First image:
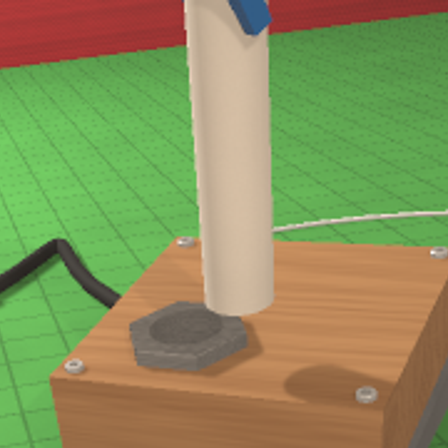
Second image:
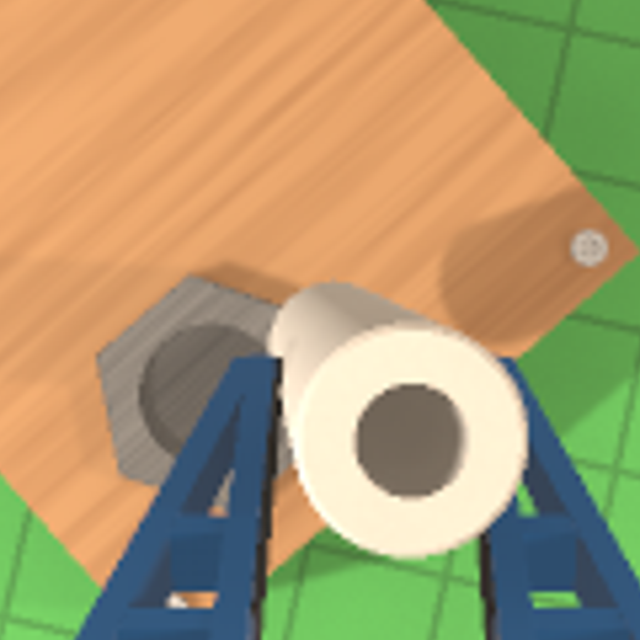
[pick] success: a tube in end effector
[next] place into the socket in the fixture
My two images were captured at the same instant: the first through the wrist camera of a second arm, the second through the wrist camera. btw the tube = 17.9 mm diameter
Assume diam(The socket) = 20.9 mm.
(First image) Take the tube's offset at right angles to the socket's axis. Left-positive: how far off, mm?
-14.9 mm
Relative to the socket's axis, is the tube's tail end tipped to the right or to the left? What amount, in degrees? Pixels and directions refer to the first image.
right, 1°
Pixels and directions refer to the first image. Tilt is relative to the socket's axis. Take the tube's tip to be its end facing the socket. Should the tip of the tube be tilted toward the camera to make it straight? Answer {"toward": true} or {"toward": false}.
{"toward": true}
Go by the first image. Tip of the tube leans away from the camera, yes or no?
Yes
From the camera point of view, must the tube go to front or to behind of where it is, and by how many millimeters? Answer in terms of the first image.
To behind, 12.4 mm
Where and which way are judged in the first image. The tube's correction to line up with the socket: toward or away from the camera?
Away
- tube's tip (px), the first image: [239, 298]
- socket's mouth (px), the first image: [186, 327]
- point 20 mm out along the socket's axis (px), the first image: [178, 258]
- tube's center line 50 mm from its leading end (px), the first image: [230, 100]
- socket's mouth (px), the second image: [211, 395]
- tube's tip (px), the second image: [334, 346]
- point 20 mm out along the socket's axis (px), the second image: [202, 409]
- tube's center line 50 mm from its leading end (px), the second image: [358, 375]
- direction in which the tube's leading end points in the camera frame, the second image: [-0.08, -0.02, 1.00]
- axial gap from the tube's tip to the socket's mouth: 12.3 mm
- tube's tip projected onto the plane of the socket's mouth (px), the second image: [333, 340]
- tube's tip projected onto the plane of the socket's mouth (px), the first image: [242, 341]
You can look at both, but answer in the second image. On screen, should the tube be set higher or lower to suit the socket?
lower
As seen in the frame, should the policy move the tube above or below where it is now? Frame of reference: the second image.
Below
